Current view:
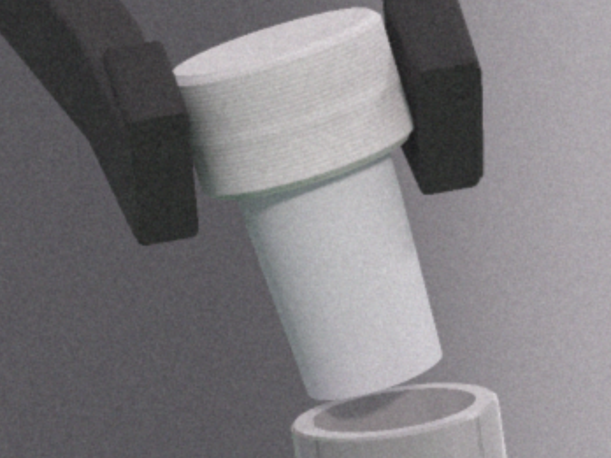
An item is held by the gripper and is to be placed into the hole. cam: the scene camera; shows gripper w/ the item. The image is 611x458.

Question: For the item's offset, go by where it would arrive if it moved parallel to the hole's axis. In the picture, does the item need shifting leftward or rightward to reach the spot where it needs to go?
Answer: It needs shifting rightward.
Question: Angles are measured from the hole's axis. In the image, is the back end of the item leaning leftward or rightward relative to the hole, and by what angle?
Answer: Leftward, 8°
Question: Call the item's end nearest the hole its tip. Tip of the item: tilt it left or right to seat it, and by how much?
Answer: Left by 8°
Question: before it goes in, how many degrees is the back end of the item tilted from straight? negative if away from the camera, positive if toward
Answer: +2°
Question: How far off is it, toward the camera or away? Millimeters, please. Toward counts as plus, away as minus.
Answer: -9.0 mm
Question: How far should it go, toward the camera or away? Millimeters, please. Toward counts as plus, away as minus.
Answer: +9.0 mm
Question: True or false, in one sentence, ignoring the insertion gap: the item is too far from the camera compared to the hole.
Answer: True, it is too far from the camera.
